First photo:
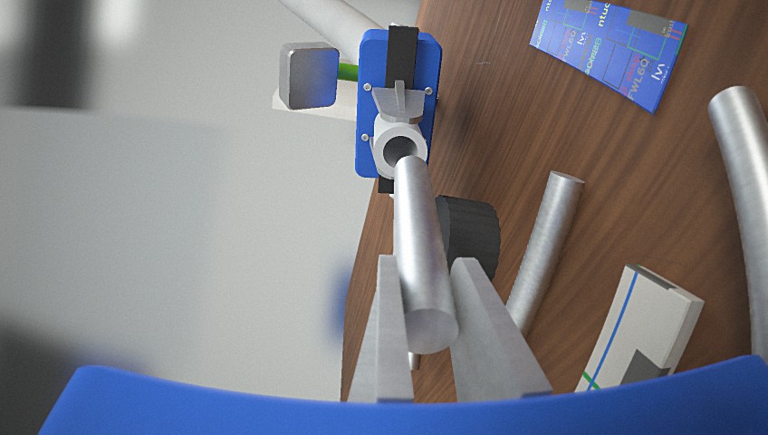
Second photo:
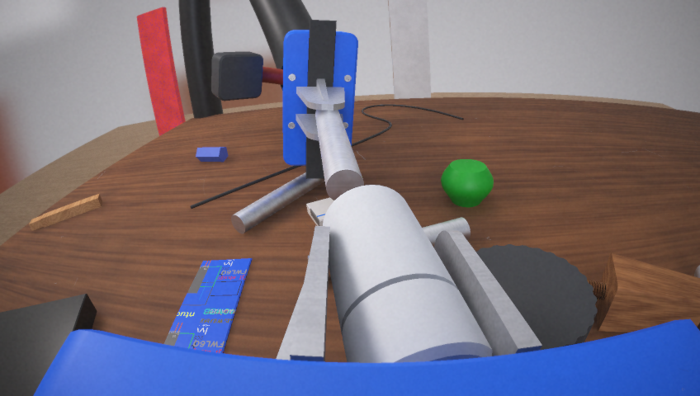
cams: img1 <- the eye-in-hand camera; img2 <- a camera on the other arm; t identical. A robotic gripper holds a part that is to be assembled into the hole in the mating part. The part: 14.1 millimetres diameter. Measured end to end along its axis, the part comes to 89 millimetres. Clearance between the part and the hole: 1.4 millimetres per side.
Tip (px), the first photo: (411, 171)
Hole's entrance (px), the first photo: (400, 152)
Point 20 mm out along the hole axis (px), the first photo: (403, 166)
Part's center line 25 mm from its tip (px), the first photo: (414, 198)
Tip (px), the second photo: (345, 186)
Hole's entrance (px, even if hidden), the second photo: (367, 225)
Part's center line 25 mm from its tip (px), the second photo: (338, 158)
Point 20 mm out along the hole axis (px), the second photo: (355, 193)
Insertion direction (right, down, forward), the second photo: [0.16, 0.48, -0.86]
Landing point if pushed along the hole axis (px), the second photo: (360, 233)
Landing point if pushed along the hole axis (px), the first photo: (406, 149)

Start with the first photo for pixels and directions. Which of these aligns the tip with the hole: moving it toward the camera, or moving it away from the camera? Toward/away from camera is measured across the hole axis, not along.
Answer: Away

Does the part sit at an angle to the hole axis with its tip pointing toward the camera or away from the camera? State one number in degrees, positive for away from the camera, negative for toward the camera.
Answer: -1

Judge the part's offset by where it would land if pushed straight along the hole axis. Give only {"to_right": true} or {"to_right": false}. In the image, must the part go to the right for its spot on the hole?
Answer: {"to_right": false}
